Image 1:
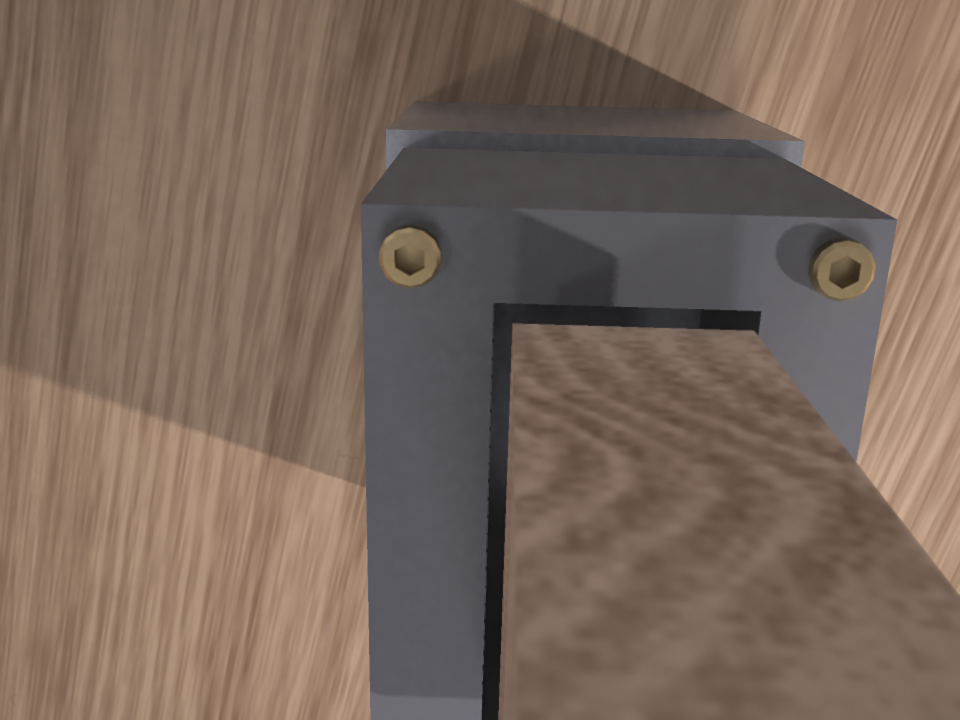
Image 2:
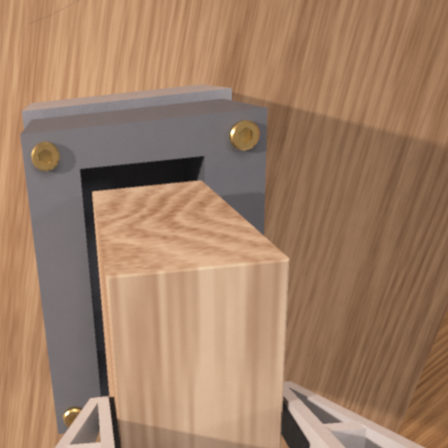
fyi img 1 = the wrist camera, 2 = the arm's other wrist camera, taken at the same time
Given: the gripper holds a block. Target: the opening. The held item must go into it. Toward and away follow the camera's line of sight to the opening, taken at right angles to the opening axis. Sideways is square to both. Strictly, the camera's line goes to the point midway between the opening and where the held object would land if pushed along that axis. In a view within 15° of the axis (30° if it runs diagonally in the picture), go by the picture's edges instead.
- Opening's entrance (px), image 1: (607, 555)
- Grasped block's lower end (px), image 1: (613, 570)
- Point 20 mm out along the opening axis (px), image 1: (626, 658)
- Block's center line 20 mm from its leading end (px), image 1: (634, 682)
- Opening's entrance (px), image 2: (148, 287)
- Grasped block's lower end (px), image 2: (152, 303)
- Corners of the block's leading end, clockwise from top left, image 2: (92, 191), (201, 180), (204, 401), (110, 408)
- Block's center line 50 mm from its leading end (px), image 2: (186, 404)
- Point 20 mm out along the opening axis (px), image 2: (158, 315)
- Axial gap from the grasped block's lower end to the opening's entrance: 0.0066 m
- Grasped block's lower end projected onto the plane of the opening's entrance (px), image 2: (149, 294)
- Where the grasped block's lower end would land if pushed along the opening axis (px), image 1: (608, 540)
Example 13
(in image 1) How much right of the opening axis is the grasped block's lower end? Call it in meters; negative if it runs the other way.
+0.0004
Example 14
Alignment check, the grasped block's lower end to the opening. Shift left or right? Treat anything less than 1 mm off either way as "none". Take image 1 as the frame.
none
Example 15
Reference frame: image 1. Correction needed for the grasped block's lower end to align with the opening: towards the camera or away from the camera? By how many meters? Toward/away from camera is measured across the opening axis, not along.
Away, 0.0021 m
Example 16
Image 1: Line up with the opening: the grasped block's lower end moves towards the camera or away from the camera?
Away
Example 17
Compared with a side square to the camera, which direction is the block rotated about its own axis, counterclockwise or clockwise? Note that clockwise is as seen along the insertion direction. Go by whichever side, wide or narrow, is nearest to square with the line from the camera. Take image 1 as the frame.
Clockwise
